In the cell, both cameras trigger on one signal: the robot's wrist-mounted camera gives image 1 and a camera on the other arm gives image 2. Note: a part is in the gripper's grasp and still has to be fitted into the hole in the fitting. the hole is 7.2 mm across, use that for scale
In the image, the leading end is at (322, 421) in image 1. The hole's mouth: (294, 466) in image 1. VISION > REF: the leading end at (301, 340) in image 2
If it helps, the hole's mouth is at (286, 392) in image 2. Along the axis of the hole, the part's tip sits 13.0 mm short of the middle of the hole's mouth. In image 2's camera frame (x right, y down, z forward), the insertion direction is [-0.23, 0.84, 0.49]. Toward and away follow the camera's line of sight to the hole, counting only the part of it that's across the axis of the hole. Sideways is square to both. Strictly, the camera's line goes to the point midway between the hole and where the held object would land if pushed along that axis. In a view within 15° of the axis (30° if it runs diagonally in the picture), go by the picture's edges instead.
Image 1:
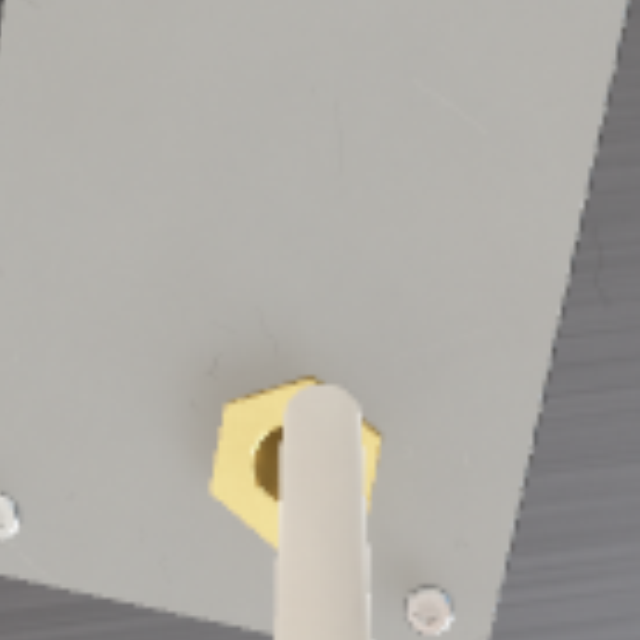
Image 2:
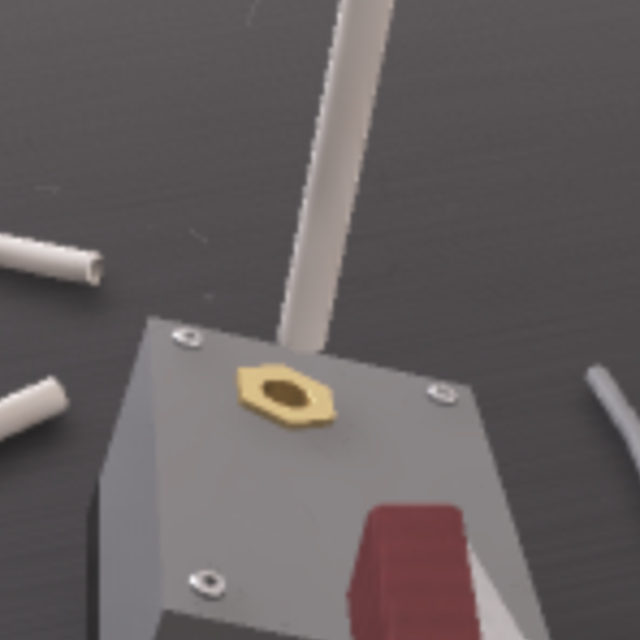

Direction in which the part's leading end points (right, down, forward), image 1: [-0.01, -0.37, 0.93]
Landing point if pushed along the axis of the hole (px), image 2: (272, 420)
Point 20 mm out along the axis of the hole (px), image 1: (257, 540)
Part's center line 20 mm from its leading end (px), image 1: (322, 501)
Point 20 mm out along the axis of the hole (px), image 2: (330, 270)
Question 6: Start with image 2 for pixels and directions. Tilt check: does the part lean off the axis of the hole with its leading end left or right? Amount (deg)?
7° right
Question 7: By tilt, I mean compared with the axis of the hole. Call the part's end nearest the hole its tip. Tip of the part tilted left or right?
Right
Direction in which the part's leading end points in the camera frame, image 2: [-0.10, 0.85, 0.51]
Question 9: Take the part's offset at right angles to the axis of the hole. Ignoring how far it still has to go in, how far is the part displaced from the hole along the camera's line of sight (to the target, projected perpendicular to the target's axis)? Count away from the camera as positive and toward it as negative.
-8.8 mm
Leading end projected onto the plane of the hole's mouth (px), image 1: (343, 378)
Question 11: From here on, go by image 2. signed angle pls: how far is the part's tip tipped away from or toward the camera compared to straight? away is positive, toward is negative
+3°
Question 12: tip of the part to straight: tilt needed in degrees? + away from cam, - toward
-3°
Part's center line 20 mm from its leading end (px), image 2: (327, 207)
